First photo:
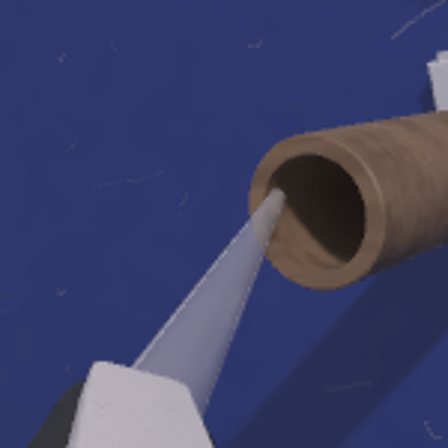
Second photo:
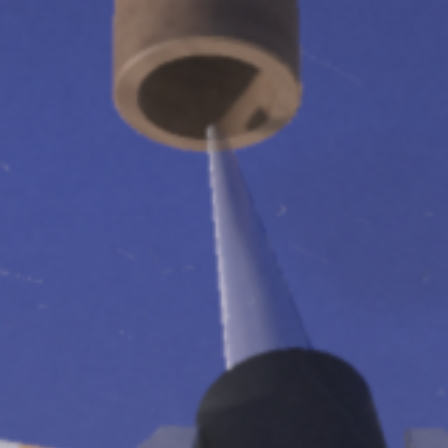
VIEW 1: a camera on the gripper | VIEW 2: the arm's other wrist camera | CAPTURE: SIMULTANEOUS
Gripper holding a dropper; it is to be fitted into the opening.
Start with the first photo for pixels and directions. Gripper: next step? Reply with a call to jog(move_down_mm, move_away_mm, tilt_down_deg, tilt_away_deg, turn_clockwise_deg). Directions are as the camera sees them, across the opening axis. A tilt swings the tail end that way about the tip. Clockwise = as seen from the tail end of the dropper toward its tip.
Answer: jog(3.9, -4.5, -22, 10, 0)
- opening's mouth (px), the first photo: (313, 213)
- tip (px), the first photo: (278, 195)
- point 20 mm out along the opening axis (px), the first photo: (231, 239)
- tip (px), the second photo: (216, 131)
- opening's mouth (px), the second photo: (207, 98)
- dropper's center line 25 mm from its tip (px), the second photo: (243, 246)
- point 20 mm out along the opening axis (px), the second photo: (209, 240)
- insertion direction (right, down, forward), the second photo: [-0.03, -0.92, 0.38]
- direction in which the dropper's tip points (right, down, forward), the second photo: [-0.17, -0.69, 0.71]
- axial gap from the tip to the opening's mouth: 0.6 mm
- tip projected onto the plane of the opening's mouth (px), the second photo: (216, 127)
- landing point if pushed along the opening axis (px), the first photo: (280, 195)
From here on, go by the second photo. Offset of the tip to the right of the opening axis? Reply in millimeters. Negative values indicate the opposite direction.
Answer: 0.9
